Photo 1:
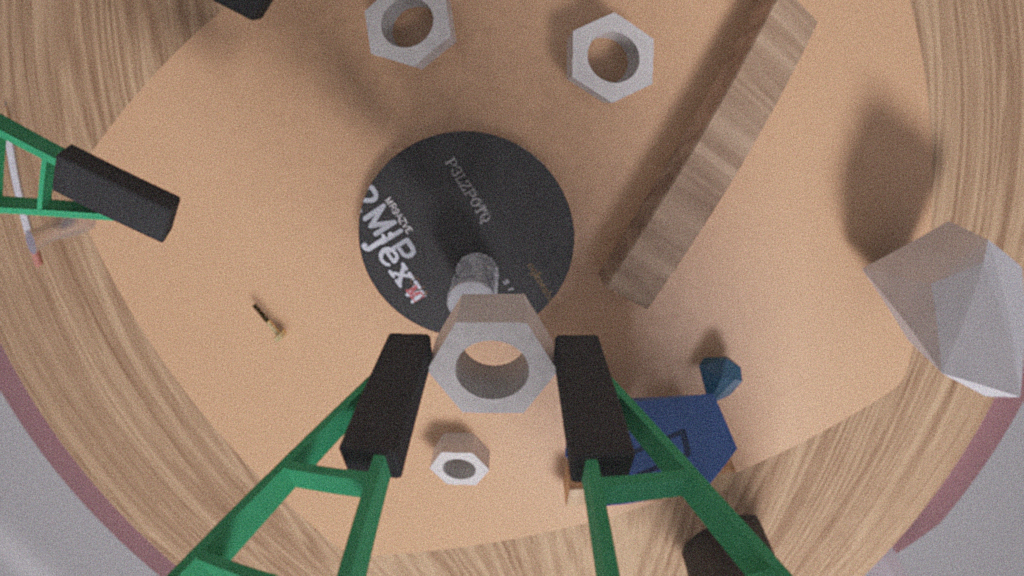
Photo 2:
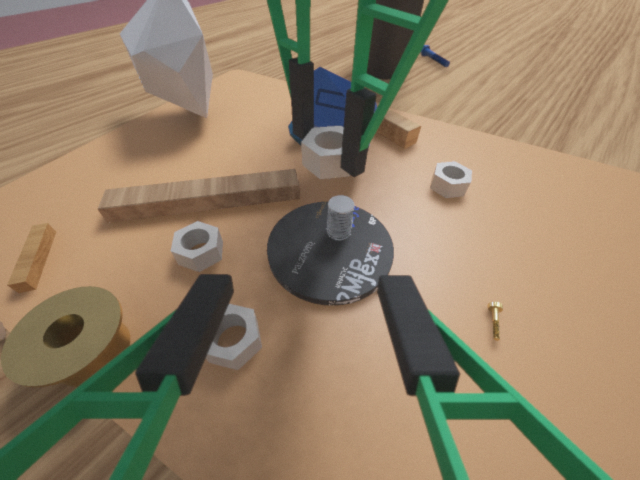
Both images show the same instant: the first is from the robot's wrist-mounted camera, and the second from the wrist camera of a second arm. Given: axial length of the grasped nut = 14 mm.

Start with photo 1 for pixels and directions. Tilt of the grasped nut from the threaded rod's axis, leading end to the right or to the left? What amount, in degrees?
0°
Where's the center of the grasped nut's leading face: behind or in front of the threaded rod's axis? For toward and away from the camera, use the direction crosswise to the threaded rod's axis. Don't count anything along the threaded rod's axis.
In front
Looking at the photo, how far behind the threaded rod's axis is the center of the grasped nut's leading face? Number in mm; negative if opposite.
-4
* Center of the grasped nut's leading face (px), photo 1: (493, 338)
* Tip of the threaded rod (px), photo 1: (471, 303)
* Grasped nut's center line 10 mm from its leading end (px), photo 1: (492, 362)
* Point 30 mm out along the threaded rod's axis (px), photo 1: (461, 360)
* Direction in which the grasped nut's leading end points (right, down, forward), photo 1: [-0.01, -0.43, 0.90]
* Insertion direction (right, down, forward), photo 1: [0.00, -0.44, 0.90]
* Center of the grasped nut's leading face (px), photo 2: (330, 163)
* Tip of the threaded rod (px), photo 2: (341, 203)
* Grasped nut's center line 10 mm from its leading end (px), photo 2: (330, 146)
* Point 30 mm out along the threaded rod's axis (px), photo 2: (345, 159)
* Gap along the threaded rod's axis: 25 mm
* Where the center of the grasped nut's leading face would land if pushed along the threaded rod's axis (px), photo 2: (328, 198)
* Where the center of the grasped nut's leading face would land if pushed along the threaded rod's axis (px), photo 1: (496, 294)
